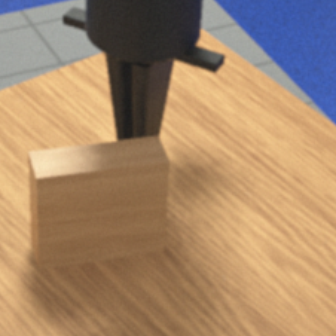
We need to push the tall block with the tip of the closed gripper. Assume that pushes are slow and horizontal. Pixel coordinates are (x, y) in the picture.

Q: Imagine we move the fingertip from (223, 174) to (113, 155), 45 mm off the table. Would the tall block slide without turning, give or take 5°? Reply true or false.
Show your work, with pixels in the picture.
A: In the picture, it goes mostly left.
The center of mass is at (98, 203). Projected to the push's height, it's at (98, 182).
The push's line passes above the center of mass.
Pushing left, above the center of mass, turns it counterclockwise.
Answer: false
